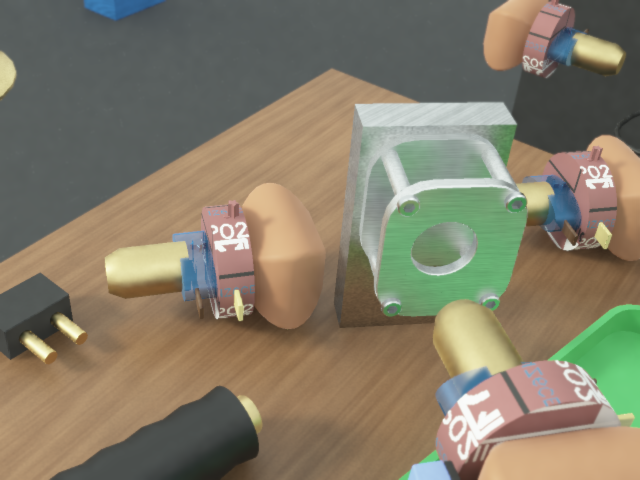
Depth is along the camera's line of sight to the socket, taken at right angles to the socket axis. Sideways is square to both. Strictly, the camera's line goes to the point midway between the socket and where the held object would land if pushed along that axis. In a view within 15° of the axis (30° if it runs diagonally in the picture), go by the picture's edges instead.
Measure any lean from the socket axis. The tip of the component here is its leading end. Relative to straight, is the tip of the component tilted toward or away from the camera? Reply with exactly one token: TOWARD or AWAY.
TOWARD
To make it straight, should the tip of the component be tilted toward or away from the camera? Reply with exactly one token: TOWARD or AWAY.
AWAY
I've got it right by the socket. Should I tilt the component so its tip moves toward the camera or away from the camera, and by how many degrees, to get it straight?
Tip away from the camera, 3°
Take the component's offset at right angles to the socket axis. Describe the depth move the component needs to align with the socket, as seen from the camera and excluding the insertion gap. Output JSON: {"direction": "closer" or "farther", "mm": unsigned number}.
{"direction": "farther", "mm": 4.1}
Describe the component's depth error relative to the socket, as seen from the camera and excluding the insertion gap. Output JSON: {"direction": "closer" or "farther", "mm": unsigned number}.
{"direction": "closer", "mm": 4.1}
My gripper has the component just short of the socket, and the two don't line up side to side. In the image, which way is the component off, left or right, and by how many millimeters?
Left, 3.7 mm
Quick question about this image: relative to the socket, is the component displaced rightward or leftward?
It's displaced leftward.
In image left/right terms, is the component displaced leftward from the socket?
Yes
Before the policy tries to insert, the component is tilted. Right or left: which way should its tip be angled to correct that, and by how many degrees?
Right, 6 degrees
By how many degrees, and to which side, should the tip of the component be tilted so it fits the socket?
6° to the right
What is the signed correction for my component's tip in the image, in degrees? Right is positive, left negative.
6°
